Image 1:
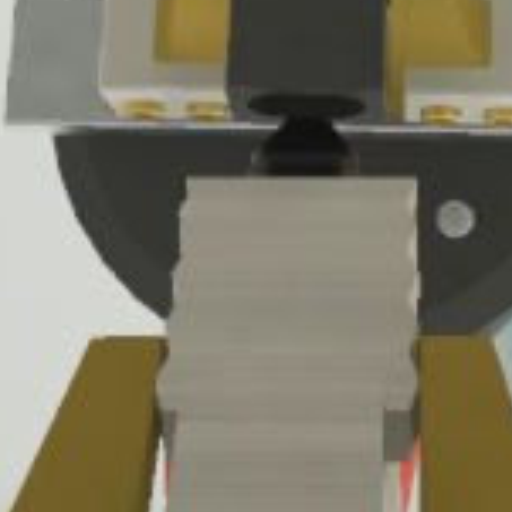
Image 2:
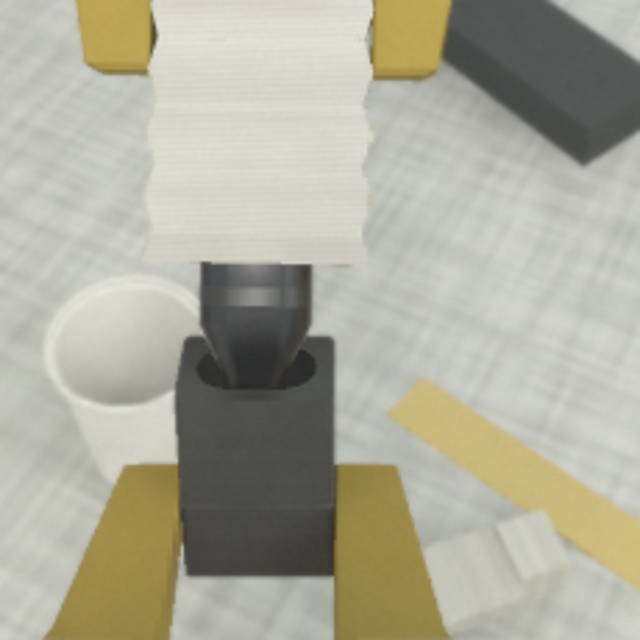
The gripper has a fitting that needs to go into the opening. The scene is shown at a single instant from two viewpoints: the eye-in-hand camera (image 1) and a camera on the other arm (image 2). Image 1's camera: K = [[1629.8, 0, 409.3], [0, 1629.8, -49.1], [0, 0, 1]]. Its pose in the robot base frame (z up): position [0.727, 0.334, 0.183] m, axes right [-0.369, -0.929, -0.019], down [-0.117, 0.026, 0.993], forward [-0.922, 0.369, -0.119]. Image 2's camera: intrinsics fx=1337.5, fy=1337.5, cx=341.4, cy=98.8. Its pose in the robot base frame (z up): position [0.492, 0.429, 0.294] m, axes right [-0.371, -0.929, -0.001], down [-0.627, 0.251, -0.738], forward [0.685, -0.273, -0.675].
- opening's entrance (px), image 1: (306, 106)
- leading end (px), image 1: (307, 128)
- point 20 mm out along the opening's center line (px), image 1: (297, 297)
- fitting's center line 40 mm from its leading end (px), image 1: (287, 425)
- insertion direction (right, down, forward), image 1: [0.02, -0.91, 0.42]
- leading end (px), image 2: (253, 384)
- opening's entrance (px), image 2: (256, 367)
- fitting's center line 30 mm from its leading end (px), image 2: (261, 89)
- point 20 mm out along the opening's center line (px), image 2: (251, 197)
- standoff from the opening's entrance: 0.9 mm
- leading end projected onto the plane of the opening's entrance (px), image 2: (253, 392)
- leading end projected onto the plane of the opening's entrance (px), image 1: (308, 119)

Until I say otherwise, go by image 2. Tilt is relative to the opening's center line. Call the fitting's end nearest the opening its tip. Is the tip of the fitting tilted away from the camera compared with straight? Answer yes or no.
no

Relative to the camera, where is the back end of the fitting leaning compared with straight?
Away from the camera

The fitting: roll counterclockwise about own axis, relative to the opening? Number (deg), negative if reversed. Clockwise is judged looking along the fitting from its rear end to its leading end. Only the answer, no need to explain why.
0

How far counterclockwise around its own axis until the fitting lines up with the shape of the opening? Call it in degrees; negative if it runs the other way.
0

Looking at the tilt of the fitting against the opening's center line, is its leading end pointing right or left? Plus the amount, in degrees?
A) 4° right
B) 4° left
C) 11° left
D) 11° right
B

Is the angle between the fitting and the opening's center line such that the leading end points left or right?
left

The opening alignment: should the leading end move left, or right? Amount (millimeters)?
right, 0.4 mm

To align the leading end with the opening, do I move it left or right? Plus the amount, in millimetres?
right, 0.4 mm

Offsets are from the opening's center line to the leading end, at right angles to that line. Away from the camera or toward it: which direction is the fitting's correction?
Away from the camera.

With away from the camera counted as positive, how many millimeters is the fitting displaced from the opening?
-4.3 mm
